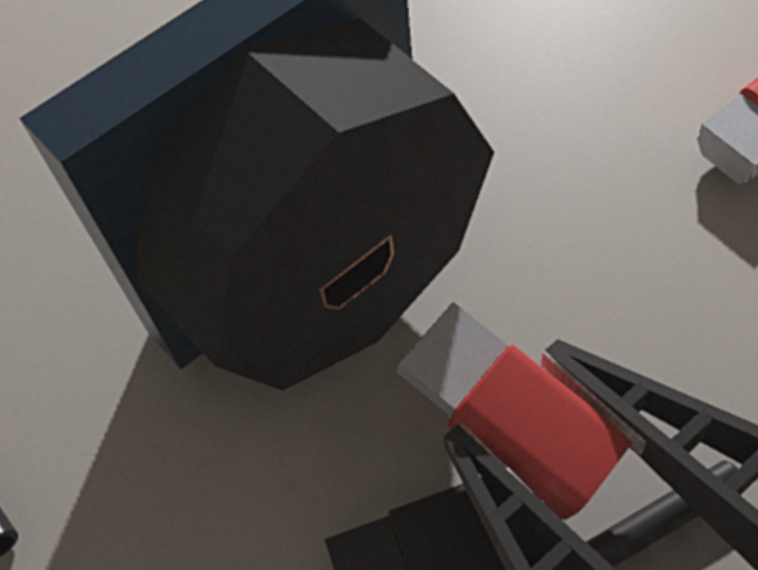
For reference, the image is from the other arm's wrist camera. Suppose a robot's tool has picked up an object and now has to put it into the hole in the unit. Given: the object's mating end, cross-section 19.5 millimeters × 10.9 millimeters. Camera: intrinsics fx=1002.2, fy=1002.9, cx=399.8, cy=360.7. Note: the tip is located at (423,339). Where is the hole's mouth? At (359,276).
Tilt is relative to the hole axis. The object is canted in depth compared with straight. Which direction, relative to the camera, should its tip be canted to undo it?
Away from the camera
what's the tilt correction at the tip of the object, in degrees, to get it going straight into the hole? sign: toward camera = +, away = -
-17°
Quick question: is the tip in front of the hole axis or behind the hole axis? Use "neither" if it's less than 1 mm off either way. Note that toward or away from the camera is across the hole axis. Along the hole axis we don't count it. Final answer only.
behind
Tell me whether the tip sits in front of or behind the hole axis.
behind
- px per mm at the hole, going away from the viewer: 2.0
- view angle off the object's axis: 84°
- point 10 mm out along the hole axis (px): (386,303)
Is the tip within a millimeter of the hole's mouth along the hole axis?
no
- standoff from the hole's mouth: 22 mm
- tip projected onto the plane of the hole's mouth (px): (362,281)
